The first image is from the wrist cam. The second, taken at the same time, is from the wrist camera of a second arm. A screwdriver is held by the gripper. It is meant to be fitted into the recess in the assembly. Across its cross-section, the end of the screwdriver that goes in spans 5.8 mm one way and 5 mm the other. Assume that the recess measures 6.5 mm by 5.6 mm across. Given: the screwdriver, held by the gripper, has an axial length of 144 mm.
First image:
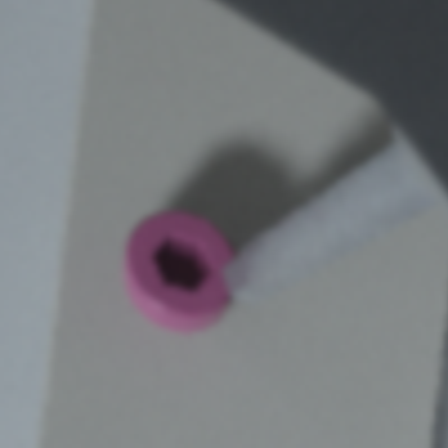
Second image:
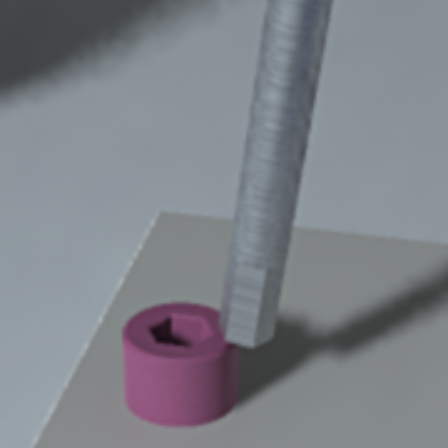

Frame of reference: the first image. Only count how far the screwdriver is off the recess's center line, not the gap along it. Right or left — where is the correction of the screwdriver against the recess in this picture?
Left

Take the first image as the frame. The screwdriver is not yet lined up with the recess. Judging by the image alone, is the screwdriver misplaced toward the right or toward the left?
Toward the right

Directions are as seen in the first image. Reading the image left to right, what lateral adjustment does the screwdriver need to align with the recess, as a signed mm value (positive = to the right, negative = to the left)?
-6.8 mm

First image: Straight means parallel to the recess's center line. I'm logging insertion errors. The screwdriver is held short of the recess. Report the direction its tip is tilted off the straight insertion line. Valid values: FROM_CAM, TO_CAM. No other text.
FROM_CAM

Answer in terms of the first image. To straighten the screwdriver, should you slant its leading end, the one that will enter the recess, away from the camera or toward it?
toward

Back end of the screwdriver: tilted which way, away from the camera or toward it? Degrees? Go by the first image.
Toward the camera, 3°

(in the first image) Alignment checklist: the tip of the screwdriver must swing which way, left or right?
right

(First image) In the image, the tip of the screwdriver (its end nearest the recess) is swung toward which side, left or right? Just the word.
left
